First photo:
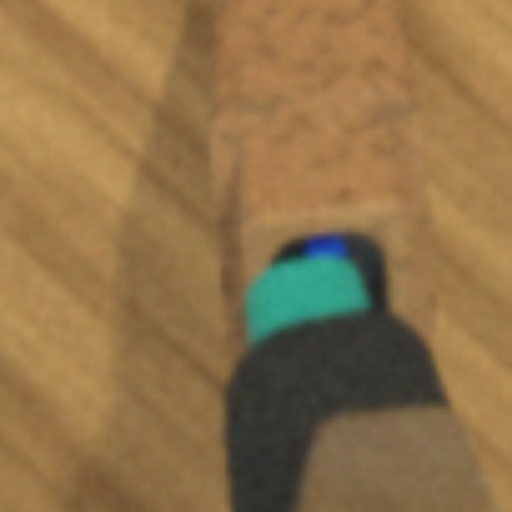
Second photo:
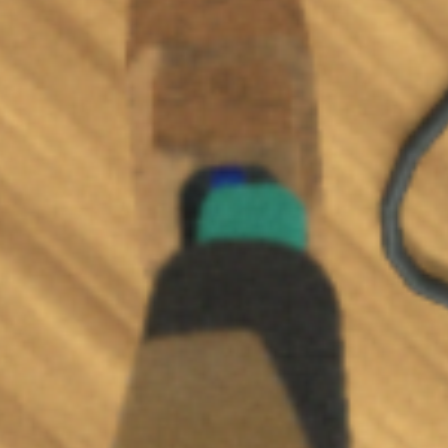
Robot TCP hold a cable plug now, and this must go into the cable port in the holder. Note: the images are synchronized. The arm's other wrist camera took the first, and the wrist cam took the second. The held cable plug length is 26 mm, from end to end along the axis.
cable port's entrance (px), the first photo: (331, 330)
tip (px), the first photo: (307, 355)
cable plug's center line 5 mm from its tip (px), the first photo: (322, 411)
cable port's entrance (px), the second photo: (233, 251)
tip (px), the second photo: (258, 269)
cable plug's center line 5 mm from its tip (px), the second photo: (253, 322)
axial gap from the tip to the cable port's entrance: 2.0 mm
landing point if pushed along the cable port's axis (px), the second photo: (256, 249)
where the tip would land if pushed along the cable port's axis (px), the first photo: (306, 332)
